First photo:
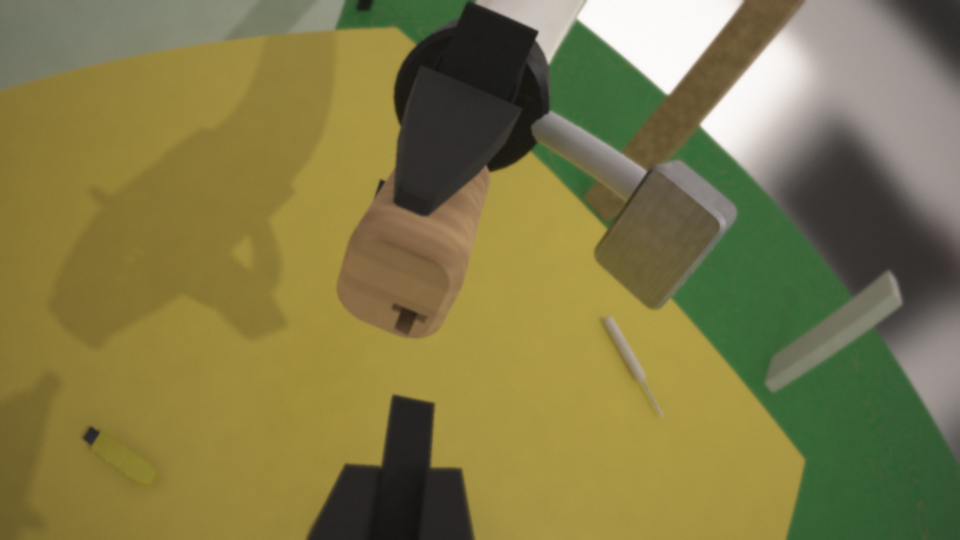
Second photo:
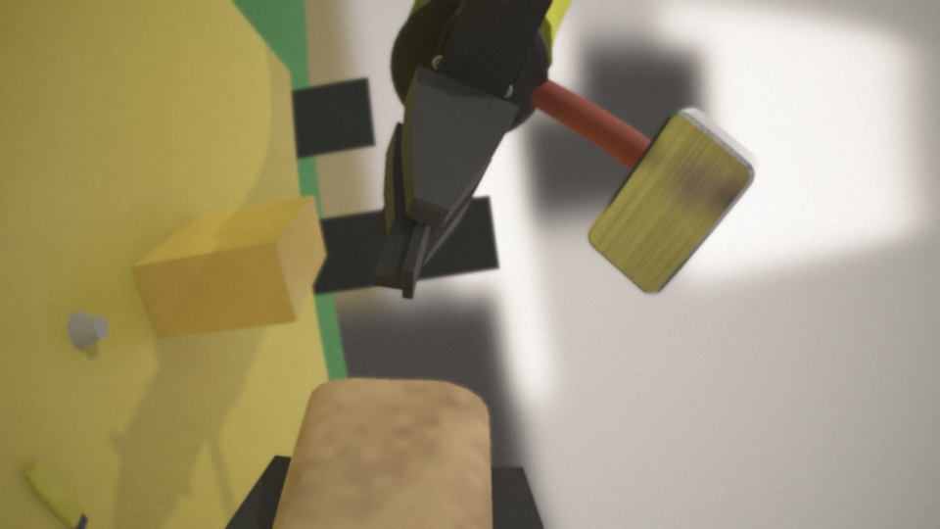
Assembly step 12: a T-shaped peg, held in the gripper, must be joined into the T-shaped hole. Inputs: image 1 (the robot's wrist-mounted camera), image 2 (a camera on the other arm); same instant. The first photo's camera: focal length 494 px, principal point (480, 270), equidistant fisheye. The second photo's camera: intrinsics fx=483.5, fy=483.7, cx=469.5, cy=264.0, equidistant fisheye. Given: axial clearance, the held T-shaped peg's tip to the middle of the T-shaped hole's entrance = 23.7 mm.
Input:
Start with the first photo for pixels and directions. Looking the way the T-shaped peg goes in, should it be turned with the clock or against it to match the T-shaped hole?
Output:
With it
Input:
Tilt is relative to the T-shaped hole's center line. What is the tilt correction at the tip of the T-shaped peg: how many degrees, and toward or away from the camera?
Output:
5° toward the camera
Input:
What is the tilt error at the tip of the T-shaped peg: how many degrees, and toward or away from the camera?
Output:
5° away from the camera
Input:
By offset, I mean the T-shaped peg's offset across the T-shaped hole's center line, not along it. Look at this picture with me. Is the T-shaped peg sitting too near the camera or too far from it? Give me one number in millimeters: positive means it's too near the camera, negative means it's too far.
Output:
+3 mm
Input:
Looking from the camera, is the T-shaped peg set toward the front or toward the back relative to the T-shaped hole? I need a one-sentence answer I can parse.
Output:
It is set toward the front.
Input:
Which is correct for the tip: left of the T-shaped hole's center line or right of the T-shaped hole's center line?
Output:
right
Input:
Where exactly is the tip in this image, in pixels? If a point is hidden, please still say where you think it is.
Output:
(409, 410)
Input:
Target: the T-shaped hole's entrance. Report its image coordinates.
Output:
(405, 321)
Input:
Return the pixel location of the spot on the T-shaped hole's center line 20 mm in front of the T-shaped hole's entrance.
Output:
(379, 393)
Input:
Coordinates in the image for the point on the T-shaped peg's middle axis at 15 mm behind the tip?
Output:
(402, 482)
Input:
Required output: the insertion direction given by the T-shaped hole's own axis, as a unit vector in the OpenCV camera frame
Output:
[0.14, -0.59, 0.79]
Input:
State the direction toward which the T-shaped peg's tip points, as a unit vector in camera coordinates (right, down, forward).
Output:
[-0.01, -0.57, 0.82]
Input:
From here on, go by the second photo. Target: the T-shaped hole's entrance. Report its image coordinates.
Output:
(357, 400)
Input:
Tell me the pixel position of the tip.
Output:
(393, 283)
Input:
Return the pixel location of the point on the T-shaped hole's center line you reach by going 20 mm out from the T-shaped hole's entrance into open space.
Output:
(375, 320)
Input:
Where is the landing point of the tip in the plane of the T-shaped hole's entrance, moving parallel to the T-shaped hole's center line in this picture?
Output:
(374, 375)
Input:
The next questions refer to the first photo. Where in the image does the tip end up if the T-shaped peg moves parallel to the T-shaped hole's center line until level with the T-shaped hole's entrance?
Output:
(436, 321)
